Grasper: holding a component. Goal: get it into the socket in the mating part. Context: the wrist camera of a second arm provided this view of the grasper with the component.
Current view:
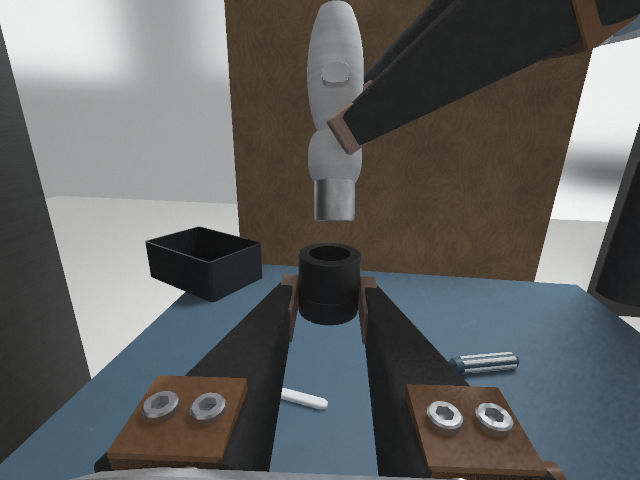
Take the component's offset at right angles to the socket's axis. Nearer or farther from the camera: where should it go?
nearer
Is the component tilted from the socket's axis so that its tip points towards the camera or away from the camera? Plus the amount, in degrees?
Towards, 18 degrees
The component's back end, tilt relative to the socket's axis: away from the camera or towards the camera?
Away
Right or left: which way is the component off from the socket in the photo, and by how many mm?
Right, 1.4 mm
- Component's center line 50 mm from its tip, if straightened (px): (339, 67)
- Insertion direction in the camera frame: [-0.02, 0.94, 0.35]
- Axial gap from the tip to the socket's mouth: 12.0 mm
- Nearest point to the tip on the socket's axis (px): (330, 221)
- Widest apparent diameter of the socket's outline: 41 px
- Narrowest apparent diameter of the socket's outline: 15 px
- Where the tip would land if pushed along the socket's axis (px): (333, 251)
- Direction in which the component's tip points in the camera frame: [0.00, 1.00, 0.05]
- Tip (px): (334, 220)
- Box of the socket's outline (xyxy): [309, 245, 350, 260]
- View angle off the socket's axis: 69 degrees
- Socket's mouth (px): (329, 253)
